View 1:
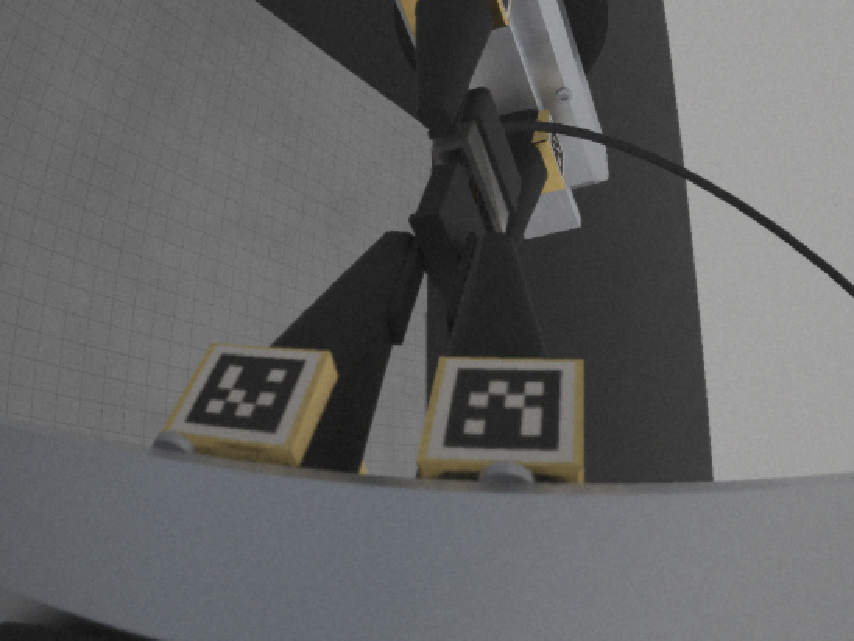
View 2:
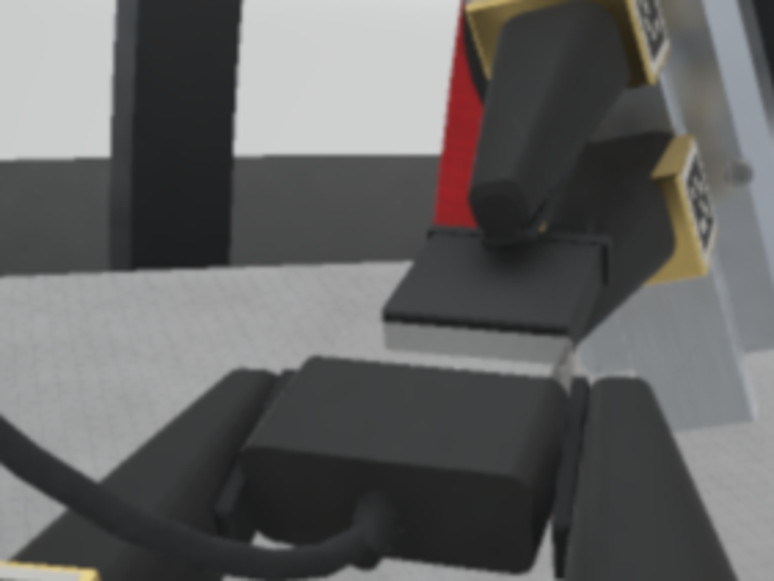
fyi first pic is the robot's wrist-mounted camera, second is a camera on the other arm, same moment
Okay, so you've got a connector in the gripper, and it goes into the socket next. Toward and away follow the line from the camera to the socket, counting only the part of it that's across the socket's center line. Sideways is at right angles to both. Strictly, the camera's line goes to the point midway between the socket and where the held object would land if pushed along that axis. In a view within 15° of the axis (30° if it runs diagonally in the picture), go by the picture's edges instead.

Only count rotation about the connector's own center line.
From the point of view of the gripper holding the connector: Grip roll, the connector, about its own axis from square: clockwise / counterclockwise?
counterclockwise
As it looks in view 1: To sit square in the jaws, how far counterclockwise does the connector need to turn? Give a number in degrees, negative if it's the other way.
-15
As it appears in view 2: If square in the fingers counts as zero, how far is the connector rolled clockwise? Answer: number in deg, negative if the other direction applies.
15
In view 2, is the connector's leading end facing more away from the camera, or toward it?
toward
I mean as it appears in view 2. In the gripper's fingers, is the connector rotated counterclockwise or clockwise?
clockwise
